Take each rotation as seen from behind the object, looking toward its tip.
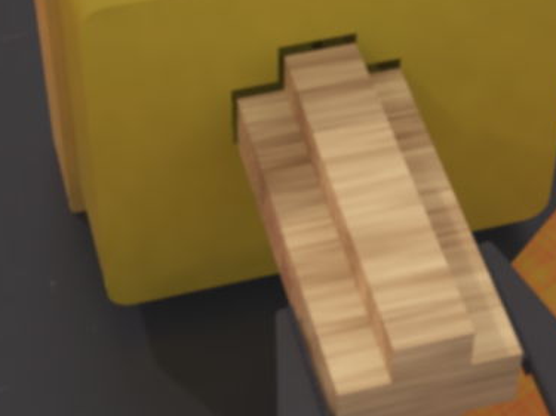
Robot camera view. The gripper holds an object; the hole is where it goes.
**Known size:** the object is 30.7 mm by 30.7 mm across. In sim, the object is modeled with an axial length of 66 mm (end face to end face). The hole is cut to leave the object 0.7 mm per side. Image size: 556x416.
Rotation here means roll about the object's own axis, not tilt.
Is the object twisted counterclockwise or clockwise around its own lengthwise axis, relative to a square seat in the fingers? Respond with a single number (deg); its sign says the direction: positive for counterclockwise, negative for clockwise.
-10.0
